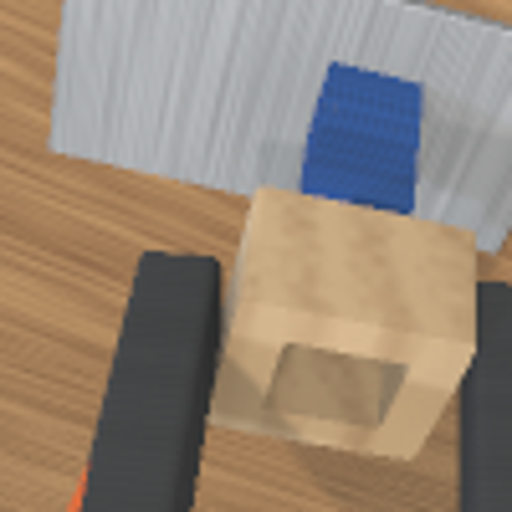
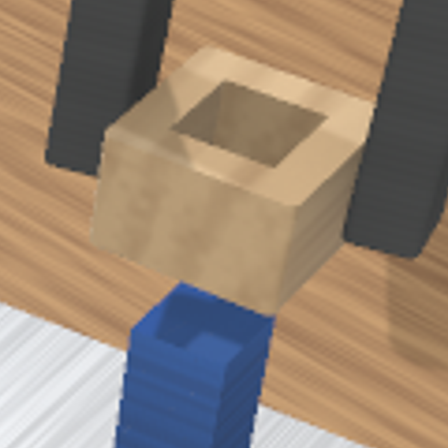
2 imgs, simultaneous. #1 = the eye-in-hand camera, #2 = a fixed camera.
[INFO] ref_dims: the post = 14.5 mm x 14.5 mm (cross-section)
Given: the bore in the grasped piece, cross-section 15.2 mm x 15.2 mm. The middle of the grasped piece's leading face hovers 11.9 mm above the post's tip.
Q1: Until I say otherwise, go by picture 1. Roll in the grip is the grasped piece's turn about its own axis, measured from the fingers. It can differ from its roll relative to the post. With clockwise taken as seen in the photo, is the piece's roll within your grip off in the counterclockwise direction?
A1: No
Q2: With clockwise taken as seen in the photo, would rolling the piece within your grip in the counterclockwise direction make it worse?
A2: No
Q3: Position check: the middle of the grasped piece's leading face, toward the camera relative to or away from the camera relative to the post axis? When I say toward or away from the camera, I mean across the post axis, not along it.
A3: Toward
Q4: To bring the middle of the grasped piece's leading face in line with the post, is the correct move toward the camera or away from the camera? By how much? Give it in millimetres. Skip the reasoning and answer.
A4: Away, 4.9 mm
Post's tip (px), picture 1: (349, 232)
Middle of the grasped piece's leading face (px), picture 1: (343, 274)
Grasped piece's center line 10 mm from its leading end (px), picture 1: (337, 337)
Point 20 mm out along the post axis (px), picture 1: (335, 347)
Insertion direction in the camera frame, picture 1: [0.03, -0.77, 0.64]
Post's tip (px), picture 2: (203, 322)
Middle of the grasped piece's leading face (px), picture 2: (227, 232)
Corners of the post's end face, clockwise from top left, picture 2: (130, 328), (182, 280), (276, 315), (226, 365)
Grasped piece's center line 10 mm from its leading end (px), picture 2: (239, 170)
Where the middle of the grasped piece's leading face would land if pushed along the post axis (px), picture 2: (214, 303)
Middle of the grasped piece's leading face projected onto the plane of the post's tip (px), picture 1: (351, 207)
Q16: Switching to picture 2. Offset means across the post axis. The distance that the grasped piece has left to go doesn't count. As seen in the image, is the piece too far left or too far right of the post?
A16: Too far right
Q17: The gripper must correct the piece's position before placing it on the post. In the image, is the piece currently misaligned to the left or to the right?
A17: To the right
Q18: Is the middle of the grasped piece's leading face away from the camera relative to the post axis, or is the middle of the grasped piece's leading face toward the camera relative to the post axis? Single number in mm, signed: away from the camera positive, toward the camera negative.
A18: +4.8
